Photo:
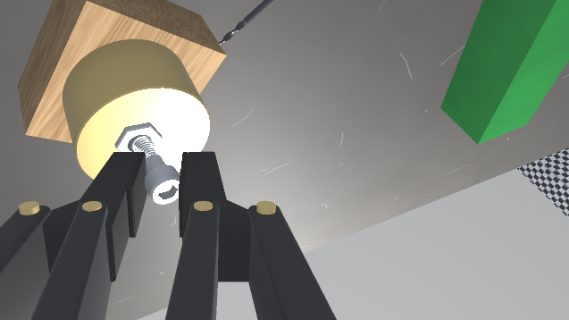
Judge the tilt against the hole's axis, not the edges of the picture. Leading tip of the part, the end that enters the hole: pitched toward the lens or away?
Away
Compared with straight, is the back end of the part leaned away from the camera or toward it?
Toward the camera
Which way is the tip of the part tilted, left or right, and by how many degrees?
Left, 5 degrees
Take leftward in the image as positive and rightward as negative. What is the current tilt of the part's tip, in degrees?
5°
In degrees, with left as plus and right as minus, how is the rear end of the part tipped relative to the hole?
-5°
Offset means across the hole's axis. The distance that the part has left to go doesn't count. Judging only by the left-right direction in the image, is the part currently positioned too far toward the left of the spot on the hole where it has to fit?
No
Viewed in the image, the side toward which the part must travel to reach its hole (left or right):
Left
